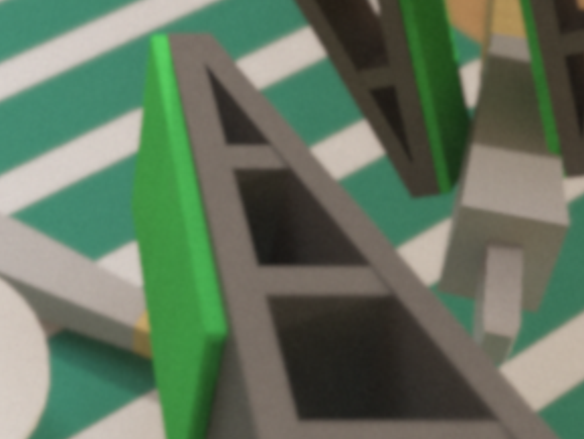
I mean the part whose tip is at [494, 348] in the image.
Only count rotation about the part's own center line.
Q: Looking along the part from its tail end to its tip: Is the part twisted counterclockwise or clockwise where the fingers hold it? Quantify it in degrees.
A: Counterclockwise, 26°

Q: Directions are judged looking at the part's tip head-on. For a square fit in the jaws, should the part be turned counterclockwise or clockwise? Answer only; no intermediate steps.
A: Counterclockwise

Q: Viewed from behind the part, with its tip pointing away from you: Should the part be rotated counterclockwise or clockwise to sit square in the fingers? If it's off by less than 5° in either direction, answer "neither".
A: Clockwise

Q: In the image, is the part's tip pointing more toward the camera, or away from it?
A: Toward
